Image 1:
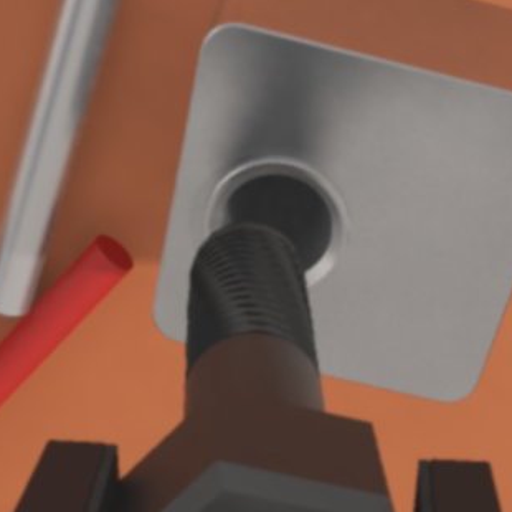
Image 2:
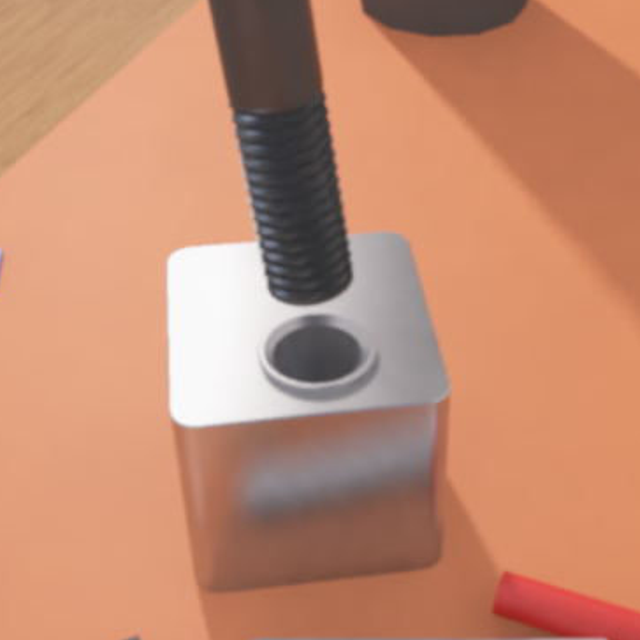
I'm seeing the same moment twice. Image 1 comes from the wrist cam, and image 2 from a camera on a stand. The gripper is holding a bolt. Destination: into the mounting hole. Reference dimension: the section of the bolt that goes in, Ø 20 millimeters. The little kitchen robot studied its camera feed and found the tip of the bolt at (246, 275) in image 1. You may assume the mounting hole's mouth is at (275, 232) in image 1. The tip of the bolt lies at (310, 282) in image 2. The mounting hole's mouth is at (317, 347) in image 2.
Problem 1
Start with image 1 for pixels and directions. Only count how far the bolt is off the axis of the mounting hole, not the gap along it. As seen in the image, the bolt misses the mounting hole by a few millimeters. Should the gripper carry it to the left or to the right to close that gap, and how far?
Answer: To the right, 4 mm

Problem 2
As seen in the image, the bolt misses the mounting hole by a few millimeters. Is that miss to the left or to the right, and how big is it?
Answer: To the left, 4 mm

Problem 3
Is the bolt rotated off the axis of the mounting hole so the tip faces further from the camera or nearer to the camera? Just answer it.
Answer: Further

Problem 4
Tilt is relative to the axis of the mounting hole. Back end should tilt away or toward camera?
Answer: away

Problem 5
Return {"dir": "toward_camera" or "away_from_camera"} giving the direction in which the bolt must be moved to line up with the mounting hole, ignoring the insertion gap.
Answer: {"dir": "away_from_camera"}

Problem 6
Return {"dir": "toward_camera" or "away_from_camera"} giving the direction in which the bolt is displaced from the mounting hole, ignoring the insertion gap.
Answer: {"dir": "toward_camera"}

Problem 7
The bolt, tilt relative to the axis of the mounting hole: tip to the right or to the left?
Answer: Left
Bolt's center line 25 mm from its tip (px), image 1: (250, 335)
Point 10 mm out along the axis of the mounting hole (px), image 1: (272, 255)
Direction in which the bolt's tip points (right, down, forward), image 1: [-0.04, -0.53, 0.85]
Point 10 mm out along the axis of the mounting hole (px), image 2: (315, 314)
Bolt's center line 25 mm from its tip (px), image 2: (292, 184)
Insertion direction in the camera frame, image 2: [0.01, 0.79, 0.62]
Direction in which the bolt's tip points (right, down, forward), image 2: [0.12, 0.82, 0.56]
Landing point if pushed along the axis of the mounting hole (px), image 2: (314, 358)
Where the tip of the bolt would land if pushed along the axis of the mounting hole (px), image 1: (256, 222)

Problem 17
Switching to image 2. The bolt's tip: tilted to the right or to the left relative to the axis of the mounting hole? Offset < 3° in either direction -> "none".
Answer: Right
